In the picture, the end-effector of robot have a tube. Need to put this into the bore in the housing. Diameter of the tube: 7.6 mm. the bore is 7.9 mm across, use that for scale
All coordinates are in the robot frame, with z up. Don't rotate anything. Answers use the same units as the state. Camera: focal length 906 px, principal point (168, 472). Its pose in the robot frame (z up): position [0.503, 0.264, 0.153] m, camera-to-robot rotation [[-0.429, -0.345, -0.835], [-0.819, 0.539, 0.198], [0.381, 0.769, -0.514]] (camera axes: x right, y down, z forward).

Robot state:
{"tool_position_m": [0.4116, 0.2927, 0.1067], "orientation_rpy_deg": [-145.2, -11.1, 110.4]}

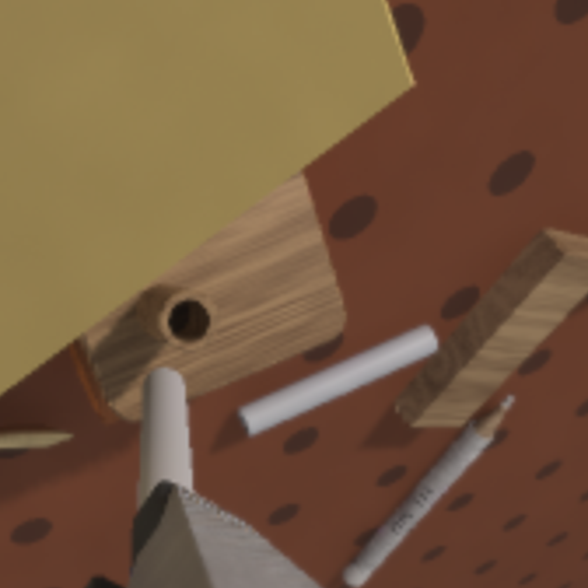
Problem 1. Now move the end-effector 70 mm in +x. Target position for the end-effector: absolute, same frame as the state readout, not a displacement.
[0.4816, 0.2927, 0.1067]
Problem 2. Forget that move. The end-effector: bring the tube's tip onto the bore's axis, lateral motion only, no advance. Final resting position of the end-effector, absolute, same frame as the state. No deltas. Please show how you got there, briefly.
Now at [0.4116, 0.2927, 0.1067]
Move by [0.0024, -0.0113, -0.0053]
x: 0.4116 + 0.0024 = 0.4140
y: 0.2927 - 0.0113 = 0.2814
z: 0.1067 - 0.0053 = 0.1014
=> [0.4140, 0.2814, 0.1014]
